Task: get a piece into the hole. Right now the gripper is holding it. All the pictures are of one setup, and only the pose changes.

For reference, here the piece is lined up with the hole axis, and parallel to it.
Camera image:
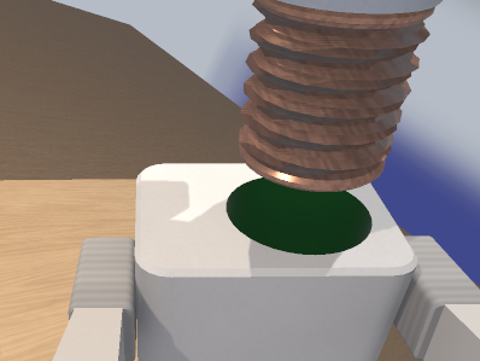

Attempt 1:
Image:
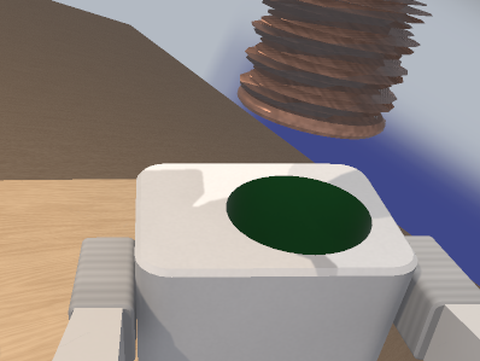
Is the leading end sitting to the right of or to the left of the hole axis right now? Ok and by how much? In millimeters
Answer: Left, 1.7 mm

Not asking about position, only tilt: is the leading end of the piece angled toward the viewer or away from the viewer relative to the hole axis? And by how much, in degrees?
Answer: Toward, 8 degrees
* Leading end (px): [308, 112]
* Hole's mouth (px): [297, 211]
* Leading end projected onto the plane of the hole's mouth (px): [289, 205]
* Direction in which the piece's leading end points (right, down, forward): [-0.16, 0.80, 0.57]

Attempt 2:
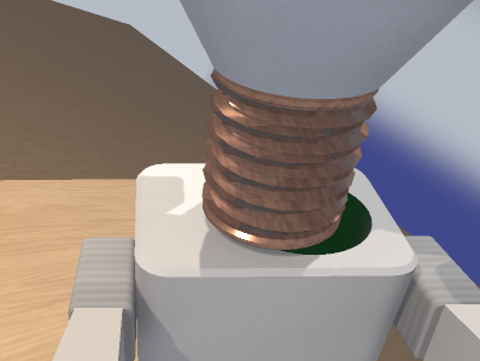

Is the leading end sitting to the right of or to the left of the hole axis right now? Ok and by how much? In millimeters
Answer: Left, 5.1 mm

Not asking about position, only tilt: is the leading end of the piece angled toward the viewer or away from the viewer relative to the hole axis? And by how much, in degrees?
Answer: 0 degrees
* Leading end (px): [269, 210]
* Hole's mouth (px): [297, 211]
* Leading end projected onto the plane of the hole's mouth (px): [268, 217]
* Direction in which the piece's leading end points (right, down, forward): [-0.03, 0.75, 0.67]

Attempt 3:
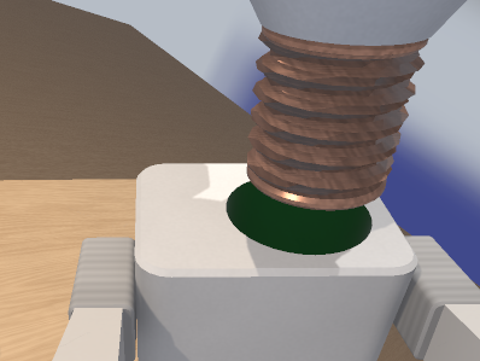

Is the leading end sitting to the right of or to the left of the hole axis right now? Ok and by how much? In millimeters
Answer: Right, 1.6 mm

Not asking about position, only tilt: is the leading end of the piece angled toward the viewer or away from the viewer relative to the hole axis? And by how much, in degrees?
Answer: Toward, 2 degrees
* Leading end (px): [313, 178]
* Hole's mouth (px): [297, 211]
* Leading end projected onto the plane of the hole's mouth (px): [307, 205]
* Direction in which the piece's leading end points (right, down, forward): [-0.01, 0.78, 0.62]

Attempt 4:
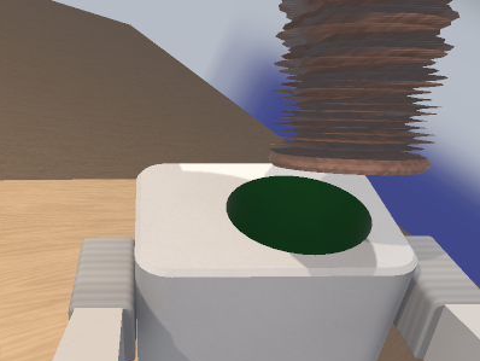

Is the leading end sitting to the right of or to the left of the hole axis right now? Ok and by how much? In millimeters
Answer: Right, 6.2 mm

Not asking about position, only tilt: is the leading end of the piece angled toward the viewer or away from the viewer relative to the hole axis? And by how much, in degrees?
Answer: Toward, 22 degrees
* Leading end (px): [345, 167]
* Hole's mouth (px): [297, 211]
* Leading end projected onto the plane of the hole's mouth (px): [328, 232]
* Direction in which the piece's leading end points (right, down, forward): [-0.02, 0.95, 0.32]

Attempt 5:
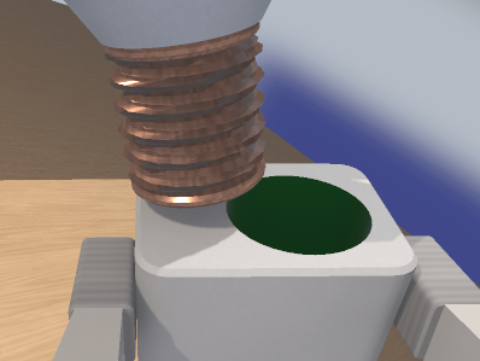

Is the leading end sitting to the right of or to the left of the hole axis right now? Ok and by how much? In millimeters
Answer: Left, 19.4 mm

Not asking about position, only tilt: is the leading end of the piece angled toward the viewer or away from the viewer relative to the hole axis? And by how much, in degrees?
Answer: Toward, 3 degrees
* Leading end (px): [197, 177]
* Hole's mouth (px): [297, 211]
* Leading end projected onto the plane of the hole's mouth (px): [196, 199]
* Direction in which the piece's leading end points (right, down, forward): [0.14, 0.80, 0.59]

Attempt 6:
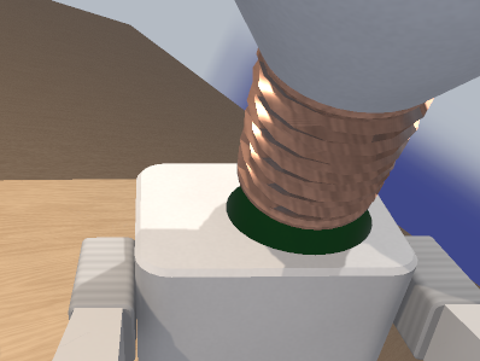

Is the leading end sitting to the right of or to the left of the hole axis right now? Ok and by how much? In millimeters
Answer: 0.0 mm

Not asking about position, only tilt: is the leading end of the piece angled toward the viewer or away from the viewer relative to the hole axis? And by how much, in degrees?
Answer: Away, 18 degrees
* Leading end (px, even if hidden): [305, 175]
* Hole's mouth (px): [297, 211]
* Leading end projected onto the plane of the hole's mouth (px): [297, 211]
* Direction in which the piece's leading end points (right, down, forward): [-0.03, 0.49, 0.87]

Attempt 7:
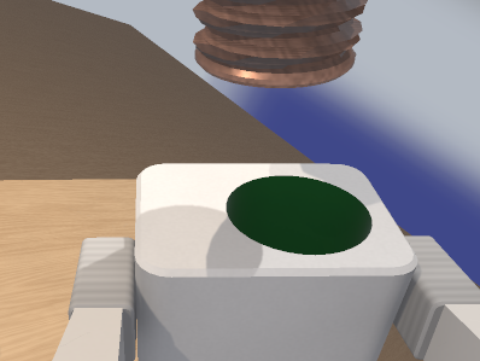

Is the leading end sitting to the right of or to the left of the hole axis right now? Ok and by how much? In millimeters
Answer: Left, 8.7 mm

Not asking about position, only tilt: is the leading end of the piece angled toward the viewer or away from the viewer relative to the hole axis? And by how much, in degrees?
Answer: Away, 1 degree
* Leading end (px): [272, 60]
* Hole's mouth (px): [297, 211]
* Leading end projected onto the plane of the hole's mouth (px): [252, 202]
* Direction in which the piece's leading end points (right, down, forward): [0.02, 0.75, 0.66]
